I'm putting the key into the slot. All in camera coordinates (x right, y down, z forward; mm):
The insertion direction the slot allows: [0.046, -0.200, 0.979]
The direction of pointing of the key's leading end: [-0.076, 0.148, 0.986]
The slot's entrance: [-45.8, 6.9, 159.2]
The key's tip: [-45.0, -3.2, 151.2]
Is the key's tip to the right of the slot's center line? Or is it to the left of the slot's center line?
Right
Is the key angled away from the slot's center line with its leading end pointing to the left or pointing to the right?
Left
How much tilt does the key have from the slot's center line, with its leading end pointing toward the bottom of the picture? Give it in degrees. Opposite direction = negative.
20
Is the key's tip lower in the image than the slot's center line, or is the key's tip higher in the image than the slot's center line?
Higher
